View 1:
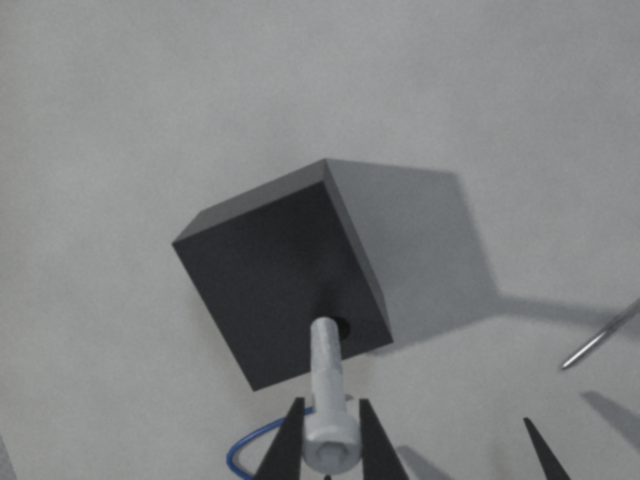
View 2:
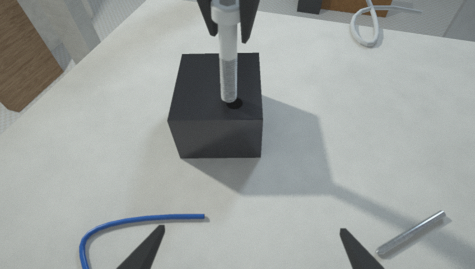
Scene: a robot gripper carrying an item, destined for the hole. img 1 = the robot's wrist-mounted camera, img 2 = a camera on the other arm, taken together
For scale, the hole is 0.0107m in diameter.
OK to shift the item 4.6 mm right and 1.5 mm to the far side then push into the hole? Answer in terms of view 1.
Not yet. Tilt the item's back end 3 deg left, pivoting on its tip. Then make that move, and guide it straight in.

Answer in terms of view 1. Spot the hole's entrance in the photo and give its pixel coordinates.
(336,329)

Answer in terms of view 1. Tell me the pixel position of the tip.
(324,328)

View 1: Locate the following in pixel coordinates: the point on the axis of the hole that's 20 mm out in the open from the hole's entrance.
(336,359)

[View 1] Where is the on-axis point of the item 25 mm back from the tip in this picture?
(326,368)

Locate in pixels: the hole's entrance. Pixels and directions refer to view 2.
(234,103)

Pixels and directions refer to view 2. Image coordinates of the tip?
(228,97)

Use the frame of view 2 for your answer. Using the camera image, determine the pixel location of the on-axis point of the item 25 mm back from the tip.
(228,65)

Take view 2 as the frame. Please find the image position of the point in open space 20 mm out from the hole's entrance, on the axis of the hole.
(233,79)

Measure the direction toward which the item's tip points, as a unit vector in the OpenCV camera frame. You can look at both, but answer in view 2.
[-0.02, 0.60, 0.80]

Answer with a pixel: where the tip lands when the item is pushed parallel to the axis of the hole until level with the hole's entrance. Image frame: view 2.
(229,99)

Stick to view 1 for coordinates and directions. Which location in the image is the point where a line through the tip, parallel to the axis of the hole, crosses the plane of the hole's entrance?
(324,325)

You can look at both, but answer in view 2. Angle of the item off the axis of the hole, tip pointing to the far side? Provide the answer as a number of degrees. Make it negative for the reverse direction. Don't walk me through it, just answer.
1
